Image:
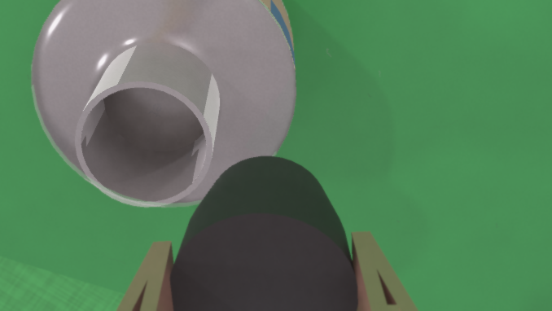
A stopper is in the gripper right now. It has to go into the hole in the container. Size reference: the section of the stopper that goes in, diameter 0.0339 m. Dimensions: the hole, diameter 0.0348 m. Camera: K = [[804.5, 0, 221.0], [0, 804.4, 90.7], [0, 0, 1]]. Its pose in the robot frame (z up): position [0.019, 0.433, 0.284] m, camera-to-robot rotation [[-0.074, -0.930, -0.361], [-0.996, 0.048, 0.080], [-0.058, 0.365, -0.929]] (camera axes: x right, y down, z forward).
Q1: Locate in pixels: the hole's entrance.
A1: (143, 146)
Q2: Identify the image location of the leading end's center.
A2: (267, 210)
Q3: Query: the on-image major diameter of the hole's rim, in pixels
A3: 126
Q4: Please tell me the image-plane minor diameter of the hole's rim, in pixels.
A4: 112
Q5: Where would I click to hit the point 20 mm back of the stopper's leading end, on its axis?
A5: (264, 259)
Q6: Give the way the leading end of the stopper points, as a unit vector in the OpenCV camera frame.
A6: [0.08, -0.36, 0.93]
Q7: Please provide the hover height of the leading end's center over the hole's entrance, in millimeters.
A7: 38.8
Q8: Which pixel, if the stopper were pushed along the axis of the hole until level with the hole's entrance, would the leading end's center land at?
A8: (268, 138)
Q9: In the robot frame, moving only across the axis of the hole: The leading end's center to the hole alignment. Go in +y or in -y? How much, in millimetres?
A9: 34.4 mm +y
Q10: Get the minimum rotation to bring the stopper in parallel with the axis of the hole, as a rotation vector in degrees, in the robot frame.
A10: [1, 0, 0]
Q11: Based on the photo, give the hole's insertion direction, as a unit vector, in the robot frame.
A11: [0.00, 0.00, -1.00]
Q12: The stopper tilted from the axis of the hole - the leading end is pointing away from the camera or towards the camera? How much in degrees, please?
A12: 0 degrees
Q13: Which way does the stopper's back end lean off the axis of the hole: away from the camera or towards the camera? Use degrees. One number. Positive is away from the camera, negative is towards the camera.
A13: 0
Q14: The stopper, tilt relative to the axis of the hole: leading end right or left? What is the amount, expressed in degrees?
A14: 1 degree right
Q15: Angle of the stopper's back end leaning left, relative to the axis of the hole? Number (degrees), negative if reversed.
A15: +1
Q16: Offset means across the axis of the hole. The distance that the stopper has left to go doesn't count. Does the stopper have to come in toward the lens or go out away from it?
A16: out
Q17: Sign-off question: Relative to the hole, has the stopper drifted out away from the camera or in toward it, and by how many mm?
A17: In toward the camera, 9.0 mm
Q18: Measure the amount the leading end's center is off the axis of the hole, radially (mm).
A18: 34.4
